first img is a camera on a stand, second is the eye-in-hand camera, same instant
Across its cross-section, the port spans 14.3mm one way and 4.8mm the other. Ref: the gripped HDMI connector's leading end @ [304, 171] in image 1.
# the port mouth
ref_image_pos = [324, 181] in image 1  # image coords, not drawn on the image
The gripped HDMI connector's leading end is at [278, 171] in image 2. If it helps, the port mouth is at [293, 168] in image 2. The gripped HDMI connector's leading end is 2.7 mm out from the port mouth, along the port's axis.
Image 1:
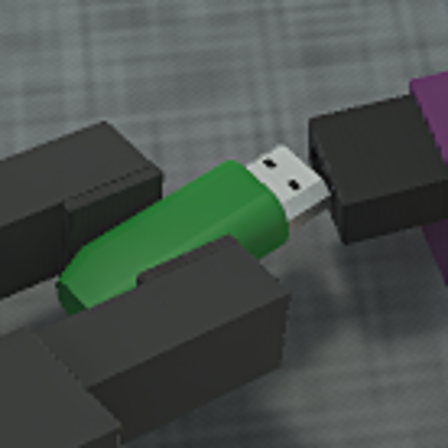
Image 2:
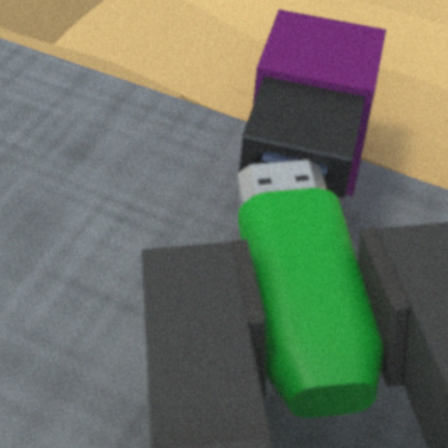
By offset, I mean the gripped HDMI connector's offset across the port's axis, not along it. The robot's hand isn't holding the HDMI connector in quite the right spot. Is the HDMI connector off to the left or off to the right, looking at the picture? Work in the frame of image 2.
It's off to the left.
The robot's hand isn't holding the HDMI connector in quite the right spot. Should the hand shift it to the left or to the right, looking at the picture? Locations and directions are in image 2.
It should shift it to the right.
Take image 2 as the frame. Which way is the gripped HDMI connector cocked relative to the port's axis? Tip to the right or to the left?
left
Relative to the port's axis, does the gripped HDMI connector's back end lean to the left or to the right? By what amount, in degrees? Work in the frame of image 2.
21° right
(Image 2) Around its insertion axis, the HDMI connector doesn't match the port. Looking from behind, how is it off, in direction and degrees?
Counter-clockwise by 4°
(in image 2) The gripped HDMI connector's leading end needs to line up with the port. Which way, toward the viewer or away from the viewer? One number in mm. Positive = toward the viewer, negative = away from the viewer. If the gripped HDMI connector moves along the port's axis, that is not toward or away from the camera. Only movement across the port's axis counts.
-0.8
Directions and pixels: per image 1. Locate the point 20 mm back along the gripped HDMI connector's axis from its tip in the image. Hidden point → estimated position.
[200, 235]
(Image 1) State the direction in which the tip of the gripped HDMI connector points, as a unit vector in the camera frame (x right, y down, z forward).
[0.73, -0.40, 0.56]
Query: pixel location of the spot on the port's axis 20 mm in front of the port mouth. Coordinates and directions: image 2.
[269, 254]
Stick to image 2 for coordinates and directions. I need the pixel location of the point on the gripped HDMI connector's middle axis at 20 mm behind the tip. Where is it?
[300, 265]
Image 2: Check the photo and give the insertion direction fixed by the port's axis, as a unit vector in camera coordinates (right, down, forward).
[0.27, -0.56, 0.79]
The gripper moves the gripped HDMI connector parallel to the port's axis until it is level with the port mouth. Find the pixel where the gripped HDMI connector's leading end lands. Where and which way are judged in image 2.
[281, 160]
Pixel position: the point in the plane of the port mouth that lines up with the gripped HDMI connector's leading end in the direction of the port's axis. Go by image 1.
[320, 167]
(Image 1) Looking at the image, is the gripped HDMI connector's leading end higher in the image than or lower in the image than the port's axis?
higher
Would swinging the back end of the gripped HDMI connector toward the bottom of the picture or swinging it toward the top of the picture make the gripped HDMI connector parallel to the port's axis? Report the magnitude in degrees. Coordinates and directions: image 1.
17° up
